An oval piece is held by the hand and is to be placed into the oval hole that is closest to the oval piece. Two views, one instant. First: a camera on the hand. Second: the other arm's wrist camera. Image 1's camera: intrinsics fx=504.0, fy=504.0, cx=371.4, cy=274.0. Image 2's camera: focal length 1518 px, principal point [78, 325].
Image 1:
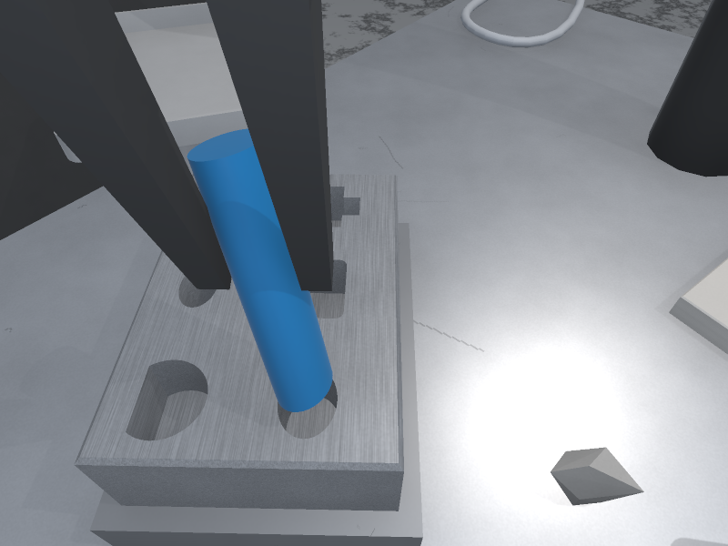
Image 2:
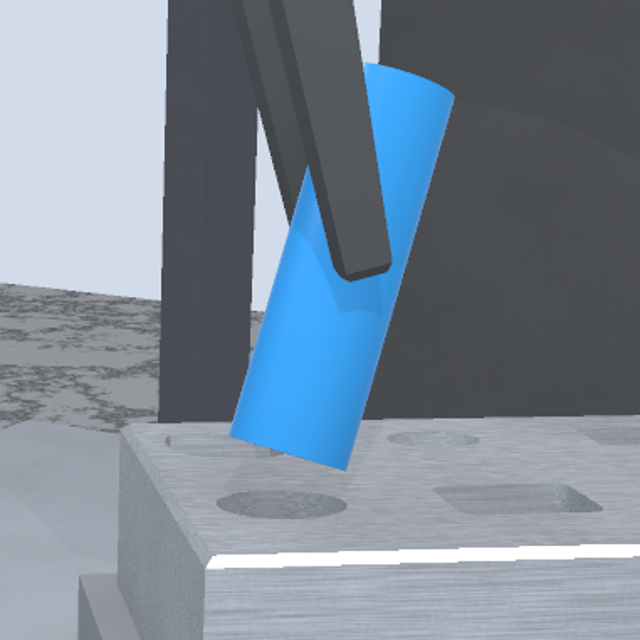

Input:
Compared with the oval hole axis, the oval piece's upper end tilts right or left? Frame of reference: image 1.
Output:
left
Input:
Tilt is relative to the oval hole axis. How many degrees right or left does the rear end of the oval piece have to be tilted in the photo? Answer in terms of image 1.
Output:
5.4° right.
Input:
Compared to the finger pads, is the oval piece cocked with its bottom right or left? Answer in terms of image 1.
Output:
right
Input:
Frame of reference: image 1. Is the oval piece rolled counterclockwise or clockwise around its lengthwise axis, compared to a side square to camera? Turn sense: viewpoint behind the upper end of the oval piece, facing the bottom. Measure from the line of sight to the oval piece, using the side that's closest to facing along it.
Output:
clockwise
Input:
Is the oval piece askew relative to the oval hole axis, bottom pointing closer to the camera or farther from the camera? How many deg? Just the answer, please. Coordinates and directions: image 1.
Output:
closer, 19.7°
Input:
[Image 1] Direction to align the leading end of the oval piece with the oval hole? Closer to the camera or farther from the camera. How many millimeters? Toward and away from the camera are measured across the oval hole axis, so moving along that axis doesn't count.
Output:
closer, 0.6 mm
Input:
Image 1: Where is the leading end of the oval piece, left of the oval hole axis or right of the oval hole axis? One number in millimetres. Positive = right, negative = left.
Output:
+0.1
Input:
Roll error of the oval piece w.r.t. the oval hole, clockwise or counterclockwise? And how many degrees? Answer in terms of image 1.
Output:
0.0°
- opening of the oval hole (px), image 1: [307, 400]
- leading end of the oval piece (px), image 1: [304, 382]
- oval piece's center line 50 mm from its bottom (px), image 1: [242, 192]
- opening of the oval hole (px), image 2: [281, 504]
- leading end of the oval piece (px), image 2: [287, 453]
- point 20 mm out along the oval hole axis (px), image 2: [286, 376]
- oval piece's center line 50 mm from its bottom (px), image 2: [378, 141]
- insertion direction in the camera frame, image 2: [-0.01, 0.98, 0.18]
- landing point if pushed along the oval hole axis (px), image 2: [285, 504]
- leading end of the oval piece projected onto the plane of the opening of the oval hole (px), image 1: [307, 398]
